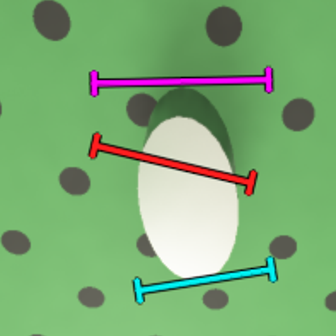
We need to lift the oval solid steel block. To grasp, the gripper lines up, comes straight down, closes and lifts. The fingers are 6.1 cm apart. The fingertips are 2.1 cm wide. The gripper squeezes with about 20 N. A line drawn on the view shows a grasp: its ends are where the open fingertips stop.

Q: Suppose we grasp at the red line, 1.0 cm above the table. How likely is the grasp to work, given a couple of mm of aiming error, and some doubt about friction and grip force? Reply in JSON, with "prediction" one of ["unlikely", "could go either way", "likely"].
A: {"prediction": "likely"}
